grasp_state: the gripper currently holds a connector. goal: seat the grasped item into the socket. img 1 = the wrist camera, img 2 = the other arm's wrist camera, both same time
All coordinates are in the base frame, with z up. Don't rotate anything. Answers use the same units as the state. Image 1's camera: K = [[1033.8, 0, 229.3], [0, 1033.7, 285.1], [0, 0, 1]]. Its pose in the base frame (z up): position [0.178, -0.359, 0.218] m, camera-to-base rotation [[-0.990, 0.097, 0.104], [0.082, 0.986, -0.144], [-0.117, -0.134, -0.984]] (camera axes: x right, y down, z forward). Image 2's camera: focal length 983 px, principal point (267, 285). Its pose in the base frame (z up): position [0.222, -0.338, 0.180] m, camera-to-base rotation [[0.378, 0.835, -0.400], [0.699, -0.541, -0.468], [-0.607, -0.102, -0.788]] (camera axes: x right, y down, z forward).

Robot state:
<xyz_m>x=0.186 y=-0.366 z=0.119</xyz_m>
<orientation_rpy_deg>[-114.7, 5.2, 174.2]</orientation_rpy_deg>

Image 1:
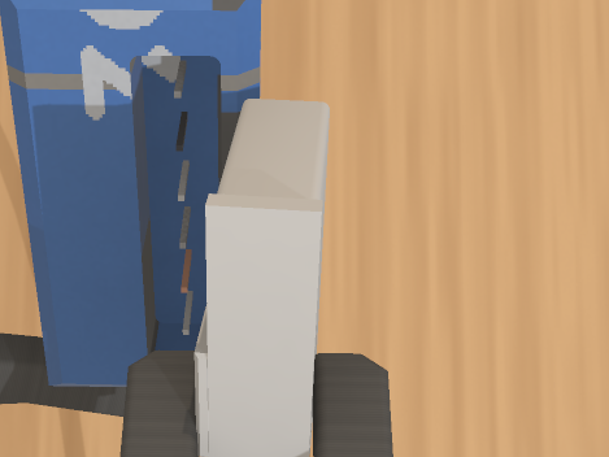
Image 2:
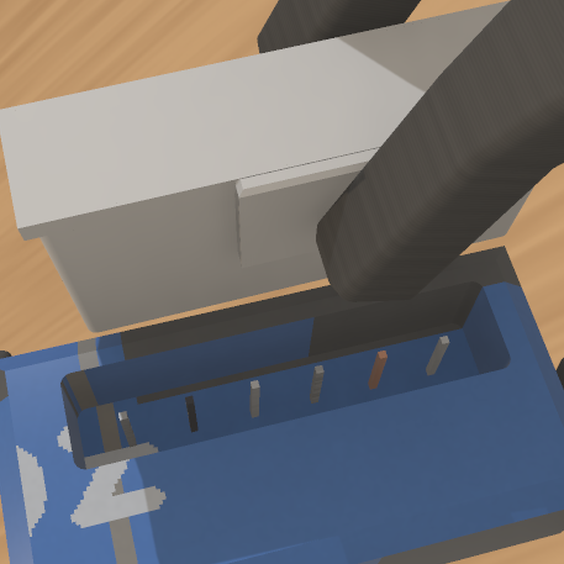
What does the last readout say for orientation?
[-114.7, 5.2, 174.2]

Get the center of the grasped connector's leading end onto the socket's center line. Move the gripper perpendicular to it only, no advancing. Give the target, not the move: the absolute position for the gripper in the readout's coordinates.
x=0.196 y=-0.369 z=0.122
